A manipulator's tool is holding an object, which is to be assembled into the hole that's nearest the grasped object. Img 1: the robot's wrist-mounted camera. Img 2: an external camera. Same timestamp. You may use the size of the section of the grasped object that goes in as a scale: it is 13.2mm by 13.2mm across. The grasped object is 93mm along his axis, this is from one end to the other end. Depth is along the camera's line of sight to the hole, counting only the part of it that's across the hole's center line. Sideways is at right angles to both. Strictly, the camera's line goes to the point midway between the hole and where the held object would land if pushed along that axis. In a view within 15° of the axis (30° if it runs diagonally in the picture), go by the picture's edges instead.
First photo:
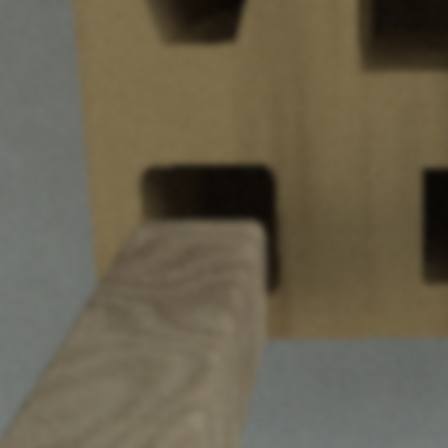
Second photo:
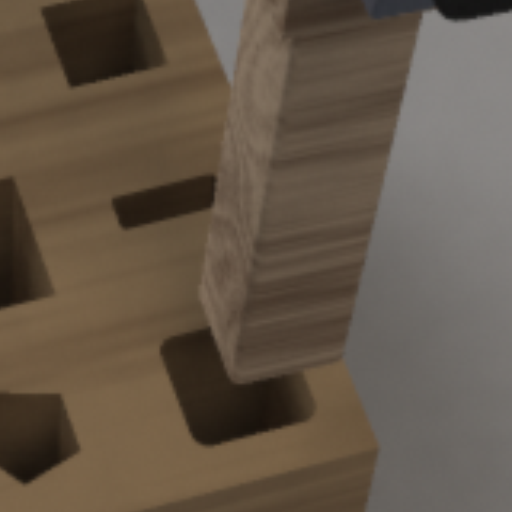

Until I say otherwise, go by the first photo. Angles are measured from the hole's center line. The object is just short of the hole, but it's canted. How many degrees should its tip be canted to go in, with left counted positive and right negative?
-2°

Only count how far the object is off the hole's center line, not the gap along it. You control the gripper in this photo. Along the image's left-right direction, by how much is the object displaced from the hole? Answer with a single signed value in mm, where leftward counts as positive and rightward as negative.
-1.9 mm

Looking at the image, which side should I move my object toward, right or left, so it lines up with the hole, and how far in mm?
Left, 1.9 mm

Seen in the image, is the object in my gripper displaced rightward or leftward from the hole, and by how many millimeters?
Rightward, 1.9 mm

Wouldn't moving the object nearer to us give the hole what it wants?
Yes

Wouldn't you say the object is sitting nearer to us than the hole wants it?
No
